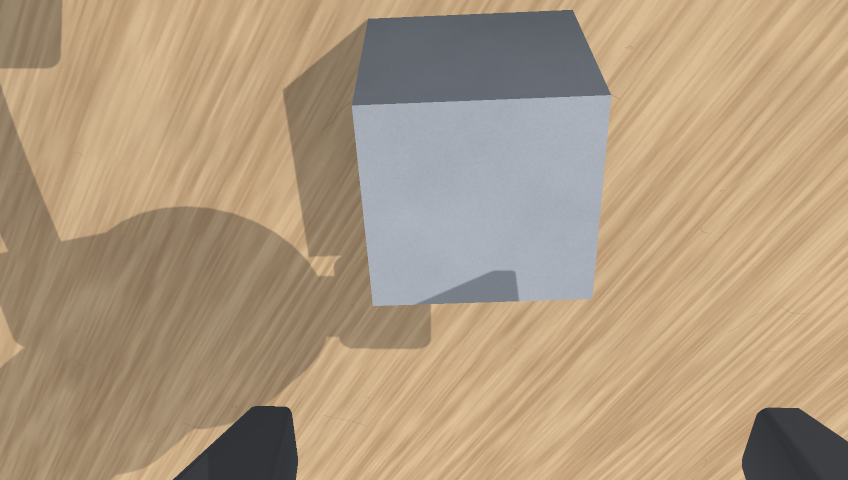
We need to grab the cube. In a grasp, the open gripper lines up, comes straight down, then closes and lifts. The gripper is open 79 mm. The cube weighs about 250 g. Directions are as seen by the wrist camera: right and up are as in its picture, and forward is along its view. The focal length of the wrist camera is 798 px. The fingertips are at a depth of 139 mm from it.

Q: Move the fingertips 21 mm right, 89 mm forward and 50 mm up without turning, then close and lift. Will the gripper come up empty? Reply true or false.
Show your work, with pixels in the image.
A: Open fingertips: (420, 184) and (696, 184)
Their height above the table: 52 mm
Way in: a finger hits the cube at (416, 187).
Answer: true

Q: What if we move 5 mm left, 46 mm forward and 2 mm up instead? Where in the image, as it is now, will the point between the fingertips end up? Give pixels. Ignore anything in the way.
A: (477, 377)

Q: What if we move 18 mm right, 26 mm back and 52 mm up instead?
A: (673, 109)

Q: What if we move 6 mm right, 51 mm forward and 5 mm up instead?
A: (519, 362)

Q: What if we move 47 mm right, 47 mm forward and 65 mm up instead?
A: (697, 105)
